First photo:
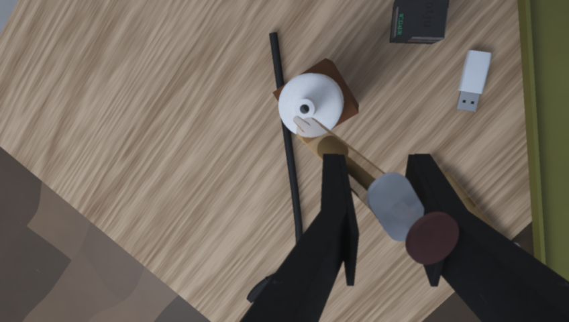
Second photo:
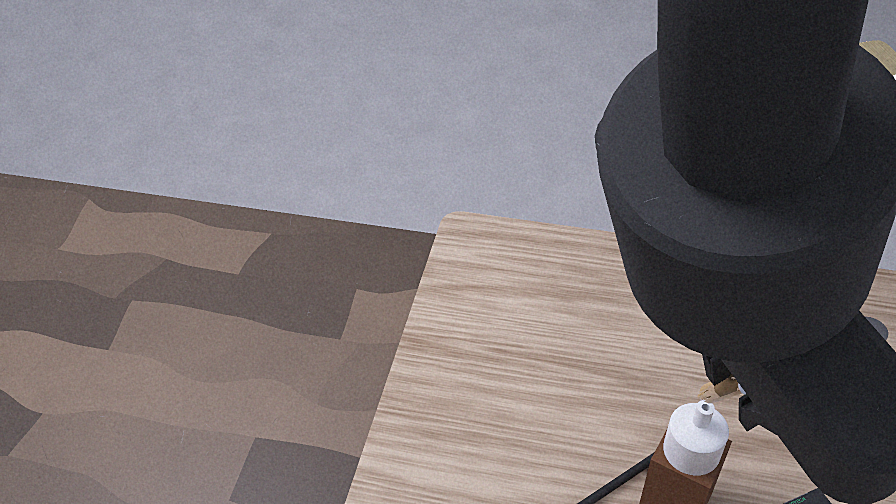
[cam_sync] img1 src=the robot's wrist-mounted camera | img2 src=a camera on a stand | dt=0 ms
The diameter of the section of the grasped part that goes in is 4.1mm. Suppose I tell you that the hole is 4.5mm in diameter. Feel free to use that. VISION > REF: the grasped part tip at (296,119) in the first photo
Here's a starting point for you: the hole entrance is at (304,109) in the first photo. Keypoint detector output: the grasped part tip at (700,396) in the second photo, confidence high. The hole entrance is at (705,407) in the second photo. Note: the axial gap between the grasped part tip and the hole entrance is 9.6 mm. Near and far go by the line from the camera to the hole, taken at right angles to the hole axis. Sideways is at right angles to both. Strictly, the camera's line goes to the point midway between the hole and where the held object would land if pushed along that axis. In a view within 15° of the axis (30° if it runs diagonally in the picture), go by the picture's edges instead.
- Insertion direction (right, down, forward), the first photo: [0.18, -0.20, 0.96]
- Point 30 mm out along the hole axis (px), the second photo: (716,375)
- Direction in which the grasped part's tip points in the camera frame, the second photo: [-0.01, 0.27, 0.96]
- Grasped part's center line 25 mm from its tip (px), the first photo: (315,136)
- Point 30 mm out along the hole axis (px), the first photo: (294,115)
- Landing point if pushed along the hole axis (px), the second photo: (697,406)
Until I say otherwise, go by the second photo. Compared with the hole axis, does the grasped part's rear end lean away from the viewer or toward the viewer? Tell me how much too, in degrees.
24° toward
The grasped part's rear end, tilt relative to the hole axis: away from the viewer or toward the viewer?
Toward
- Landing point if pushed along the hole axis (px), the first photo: (299,117)
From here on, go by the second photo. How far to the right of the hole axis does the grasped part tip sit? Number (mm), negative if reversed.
-4.1
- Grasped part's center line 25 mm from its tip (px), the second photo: (714,391)
